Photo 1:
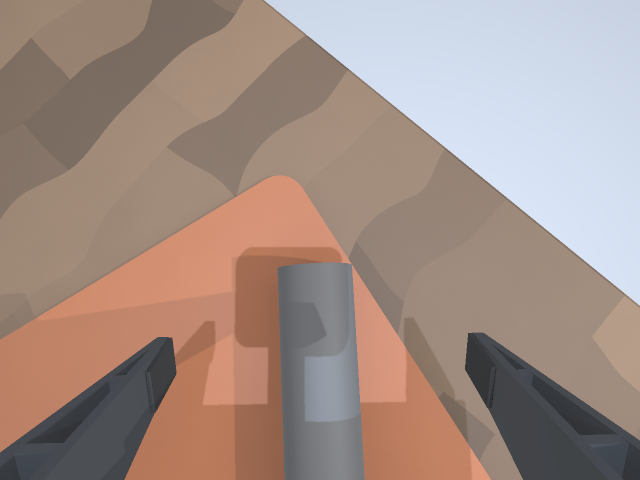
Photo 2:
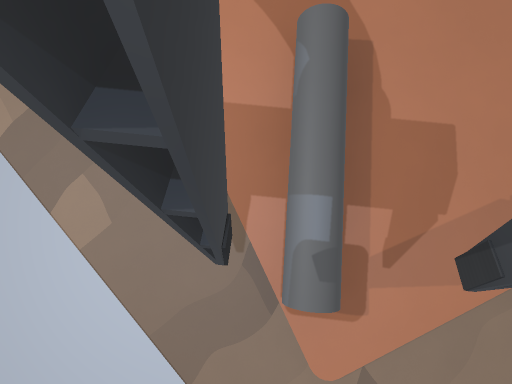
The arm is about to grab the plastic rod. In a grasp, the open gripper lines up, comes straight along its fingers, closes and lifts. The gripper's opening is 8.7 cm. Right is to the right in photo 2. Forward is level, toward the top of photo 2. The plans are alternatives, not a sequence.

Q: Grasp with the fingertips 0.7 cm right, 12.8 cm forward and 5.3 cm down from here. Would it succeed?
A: No.

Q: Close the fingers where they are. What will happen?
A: The fingers miss it, and close on air.

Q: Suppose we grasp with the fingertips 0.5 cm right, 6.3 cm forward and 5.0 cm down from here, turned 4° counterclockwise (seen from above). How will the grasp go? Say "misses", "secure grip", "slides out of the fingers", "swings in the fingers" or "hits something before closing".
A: slides out of the fingers
